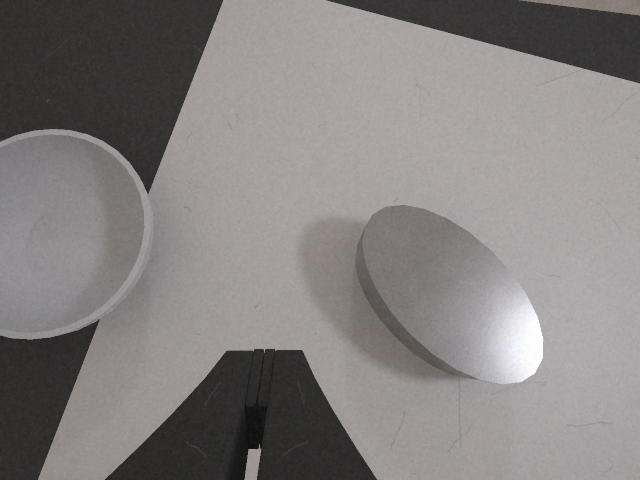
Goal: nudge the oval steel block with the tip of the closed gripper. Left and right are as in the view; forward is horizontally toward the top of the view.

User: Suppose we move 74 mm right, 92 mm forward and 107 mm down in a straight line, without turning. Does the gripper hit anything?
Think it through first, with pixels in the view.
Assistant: Path of the gripper's tip: [265, 369] to [454, 154]
Height above the table: 166 mm to 60 mm
Nothing is in the way.
Answer: No
